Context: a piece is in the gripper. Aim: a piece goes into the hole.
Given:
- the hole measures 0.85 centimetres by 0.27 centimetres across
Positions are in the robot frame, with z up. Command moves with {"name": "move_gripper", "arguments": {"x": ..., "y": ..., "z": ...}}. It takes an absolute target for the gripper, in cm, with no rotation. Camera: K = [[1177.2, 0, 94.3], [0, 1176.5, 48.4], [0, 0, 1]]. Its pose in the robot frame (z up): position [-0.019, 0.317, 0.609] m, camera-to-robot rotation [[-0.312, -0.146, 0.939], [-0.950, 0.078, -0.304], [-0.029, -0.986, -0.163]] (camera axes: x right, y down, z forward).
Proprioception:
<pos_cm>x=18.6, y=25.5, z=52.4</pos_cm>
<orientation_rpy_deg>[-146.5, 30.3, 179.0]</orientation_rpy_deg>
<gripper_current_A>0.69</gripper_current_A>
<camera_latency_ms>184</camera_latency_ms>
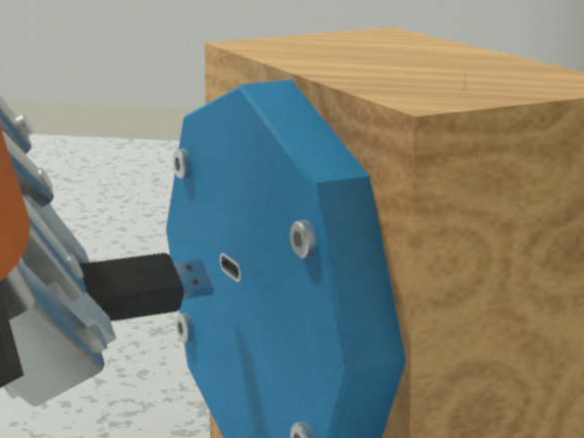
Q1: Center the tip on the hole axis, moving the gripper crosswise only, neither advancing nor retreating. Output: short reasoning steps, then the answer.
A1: Now at x=18.6, y=25.5, z=52.4
Move by x=0.0, y=0.0, z=0.1
x: 18.6 + 0.0 = 18.6
y: 25.5 + 0.0 = 25.5
z: 52.4 + 0.1 = 52.5
Final answer: {"name": "move_gripper", "arguments": {"x": 18.6, "y": 25.5, "z": 52.5}}
